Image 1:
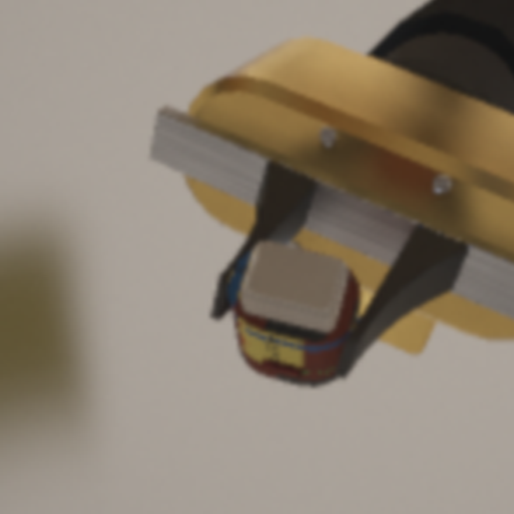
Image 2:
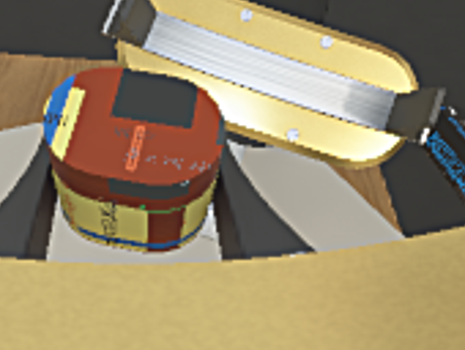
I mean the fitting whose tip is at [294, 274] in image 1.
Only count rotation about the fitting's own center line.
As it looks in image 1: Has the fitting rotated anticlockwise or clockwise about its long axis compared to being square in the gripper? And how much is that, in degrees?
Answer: 11.6° anticlockwise

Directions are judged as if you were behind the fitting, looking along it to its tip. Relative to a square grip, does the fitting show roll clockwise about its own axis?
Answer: yes

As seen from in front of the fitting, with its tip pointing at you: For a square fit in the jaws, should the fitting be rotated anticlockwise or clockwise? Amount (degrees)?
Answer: 11.6° clockwise
